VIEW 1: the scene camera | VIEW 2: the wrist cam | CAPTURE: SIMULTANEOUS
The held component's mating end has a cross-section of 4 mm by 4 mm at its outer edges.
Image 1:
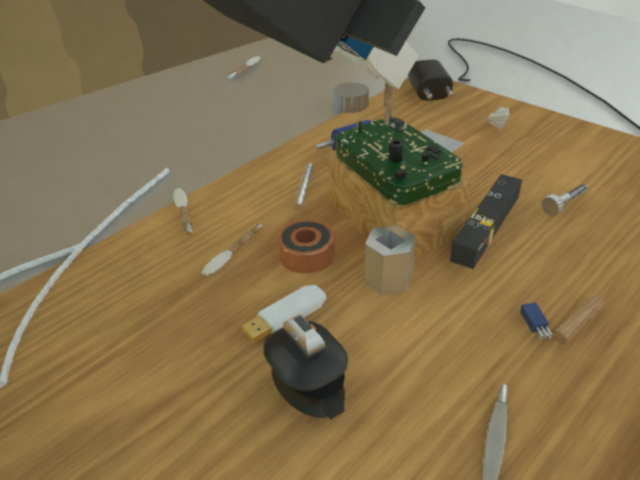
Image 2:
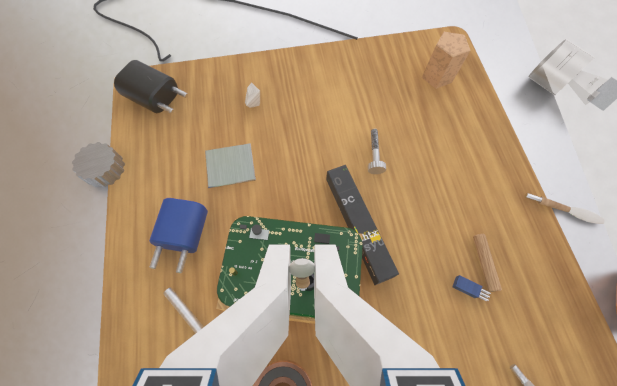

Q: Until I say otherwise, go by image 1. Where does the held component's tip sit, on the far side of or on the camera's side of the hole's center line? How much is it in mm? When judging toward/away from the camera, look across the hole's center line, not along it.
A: 1.1 mm to the camera's side
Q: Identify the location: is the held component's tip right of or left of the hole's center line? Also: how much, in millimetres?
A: 5.7 mm left
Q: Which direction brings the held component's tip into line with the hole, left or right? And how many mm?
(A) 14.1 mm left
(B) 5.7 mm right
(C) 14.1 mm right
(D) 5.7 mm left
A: B
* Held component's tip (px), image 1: [387, 123]
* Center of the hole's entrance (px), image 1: [396, 142]
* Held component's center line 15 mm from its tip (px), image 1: [388, 100]
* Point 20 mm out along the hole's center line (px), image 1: [397, 112]
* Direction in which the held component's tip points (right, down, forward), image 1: [0.03, 0.78, 0.62]
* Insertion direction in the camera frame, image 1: [0.04, 0.78, 0.62]
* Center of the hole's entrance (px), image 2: [309, 280]
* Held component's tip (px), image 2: [302, 286]
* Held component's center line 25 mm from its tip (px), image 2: [302, 278]
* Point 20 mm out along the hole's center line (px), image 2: [309, 273]
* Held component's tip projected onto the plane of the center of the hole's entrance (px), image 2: [303, 289]
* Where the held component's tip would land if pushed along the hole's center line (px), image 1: [386, 143]
